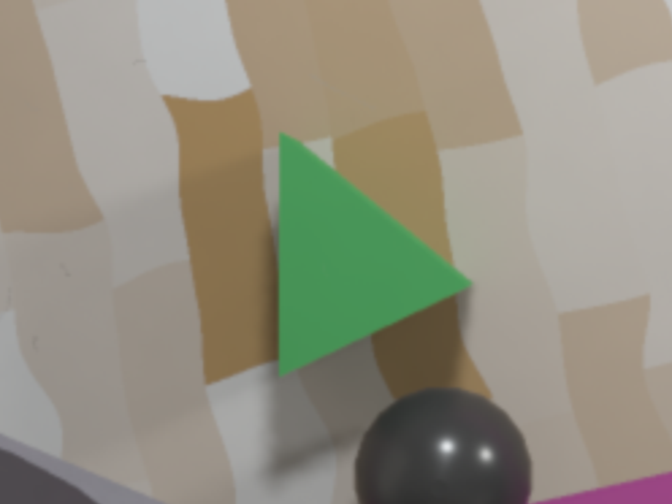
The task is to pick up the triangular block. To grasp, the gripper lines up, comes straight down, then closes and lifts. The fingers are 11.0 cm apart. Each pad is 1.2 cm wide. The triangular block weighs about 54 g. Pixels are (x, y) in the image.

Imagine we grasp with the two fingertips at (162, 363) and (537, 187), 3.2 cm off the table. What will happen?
It's held firmly, and lifts cleanly.
